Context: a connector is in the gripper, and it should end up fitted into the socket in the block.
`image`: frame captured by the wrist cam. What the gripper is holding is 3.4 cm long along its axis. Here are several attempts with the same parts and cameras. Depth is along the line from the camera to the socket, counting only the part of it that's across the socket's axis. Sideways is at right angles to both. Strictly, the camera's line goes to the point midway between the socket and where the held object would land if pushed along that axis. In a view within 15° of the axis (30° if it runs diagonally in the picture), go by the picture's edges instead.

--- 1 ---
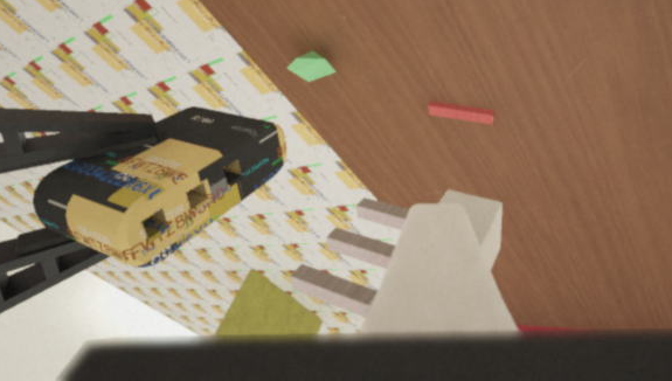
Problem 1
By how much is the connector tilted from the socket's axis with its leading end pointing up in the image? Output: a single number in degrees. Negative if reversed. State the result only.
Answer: 0
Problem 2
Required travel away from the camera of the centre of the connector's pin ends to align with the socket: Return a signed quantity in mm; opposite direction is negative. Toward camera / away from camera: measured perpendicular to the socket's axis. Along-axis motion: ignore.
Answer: 0
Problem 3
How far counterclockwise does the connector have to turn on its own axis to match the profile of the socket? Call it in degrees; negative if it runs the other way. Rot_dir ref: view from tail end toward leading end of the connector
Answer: 0
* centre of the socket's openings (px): x=199, y=196

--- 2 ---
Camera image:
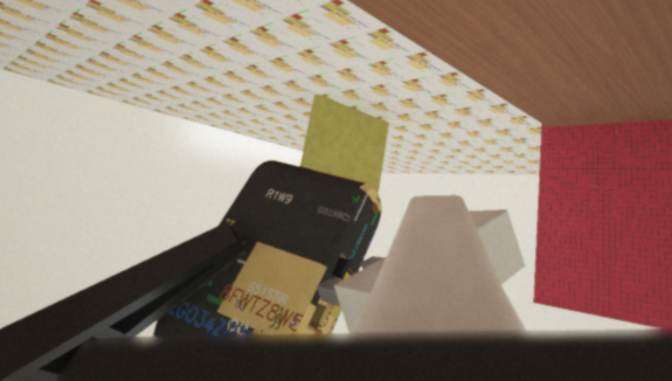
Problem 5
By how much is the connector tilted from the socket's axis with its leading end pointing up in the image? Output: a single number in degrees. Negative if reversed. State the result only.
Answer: -3
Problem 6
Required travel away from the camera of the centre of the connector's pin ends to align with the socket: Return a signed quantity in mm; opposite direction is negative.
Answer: -2
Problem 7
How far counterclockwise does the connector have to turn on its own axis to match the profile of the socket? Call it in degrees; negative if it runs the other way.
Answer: 40
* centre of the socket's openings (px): x=319, y=316

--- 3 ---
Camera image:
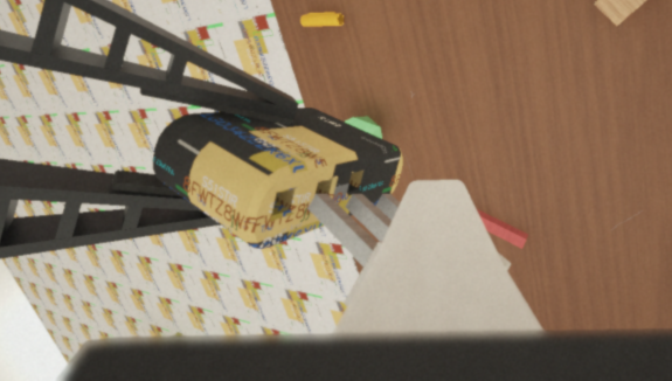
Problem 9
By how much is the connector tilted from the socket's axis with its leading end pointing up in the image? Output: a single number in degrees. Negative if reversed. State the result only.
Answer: 12
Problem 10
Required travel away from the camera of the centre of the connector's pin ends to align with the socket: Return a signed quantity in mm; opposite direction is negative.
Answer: -3
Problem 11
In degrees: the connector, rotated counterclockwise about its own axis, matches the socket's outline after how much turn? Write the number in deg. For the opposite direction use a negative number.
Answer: 11
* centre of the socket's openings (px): x=325, y=191

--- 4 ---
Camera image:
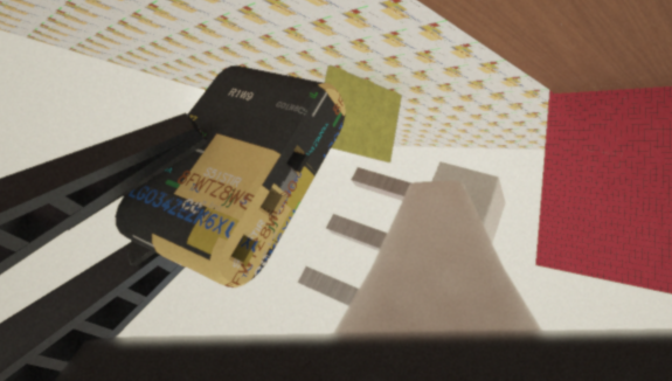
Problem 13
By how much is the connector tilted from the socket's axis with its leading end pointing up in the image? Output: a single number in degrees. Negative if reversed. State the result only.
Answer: 0
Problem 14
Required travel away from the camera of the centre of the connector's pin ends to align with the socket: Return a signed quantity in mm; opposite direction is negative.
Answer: 1
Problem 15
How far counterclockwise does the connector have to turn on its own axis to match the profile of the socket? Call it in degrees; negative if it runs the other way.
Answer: 0
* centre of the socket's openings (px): x=273, y=202

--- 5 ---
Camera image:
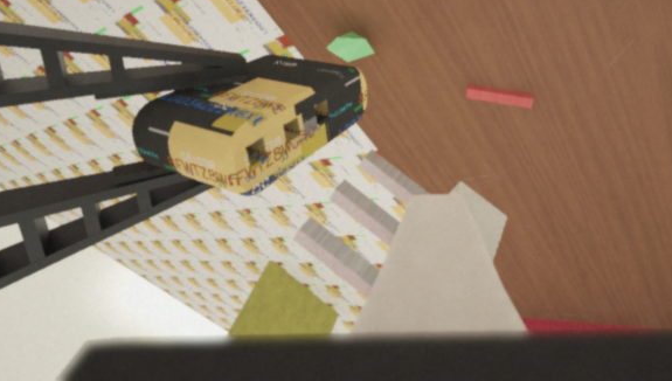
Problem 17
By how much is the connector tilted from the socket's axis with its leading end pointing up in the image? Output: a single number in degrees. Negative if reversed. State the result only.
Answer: 22
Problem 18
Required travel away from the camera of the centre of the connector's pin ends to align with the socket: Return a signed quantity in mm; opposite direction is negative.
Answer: 13
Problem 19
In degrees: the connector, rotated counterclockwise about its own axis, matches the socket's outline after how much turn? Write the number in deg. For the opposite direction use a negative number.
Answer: 0
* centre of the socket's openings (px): x=294, y=130

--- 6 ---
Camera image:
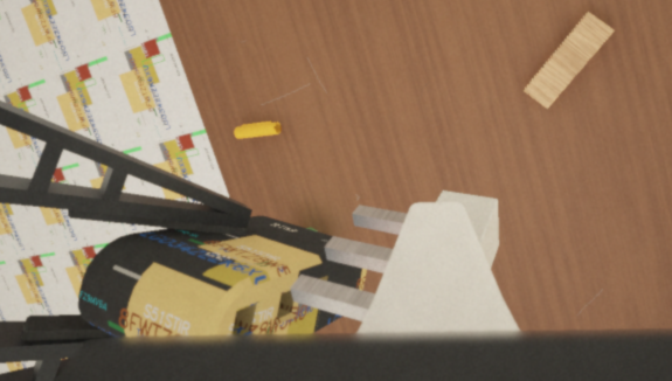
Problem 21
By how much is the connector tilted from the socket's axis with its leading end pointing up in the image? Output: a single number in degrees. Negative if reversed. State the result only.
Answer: -4
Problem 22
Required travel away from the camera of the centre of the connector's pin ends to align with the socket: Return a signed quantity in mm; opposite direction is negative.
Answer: -2
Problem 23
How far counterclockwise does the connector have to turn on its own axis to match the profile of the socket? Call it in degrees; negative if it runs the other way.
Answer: -31
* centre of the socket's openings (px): x=288, y=304

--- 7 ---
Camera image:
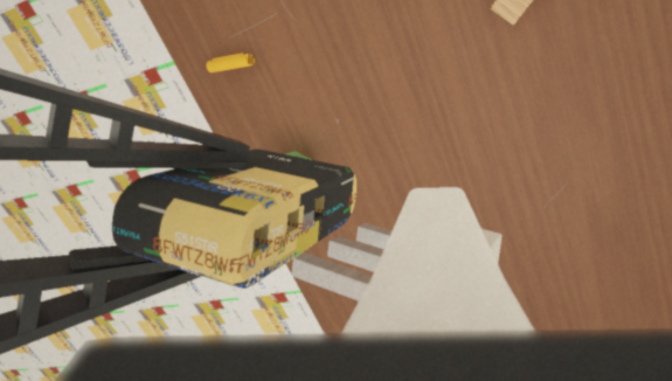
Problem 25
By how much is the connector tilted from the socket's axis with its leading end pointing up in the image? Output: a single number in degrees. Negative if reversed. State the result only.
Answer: 3
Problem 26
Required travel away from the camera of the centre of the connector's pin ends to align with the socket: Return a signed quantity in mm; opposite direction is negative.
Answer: 5
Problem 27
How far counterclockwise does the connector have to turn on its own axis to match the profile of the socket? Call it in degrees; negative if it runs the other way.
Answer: 3
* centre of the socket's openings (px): x=295, y=221

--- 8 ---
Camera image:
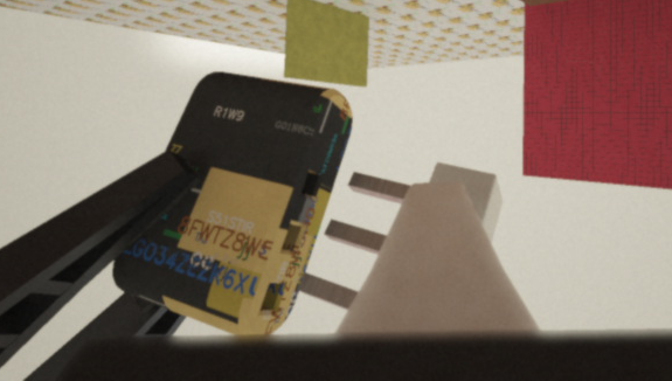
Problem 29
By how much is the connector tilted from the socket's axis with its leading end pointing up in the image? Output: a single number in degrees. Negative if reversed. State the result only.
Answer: 2
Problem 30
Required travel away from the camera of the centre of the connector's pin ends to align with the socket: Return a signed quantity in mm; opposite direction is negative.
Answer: -5
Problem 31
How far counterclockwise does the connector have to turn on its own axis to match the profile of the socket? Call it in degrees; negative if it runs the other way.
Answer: 13
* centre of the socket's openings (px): x=293, y=238
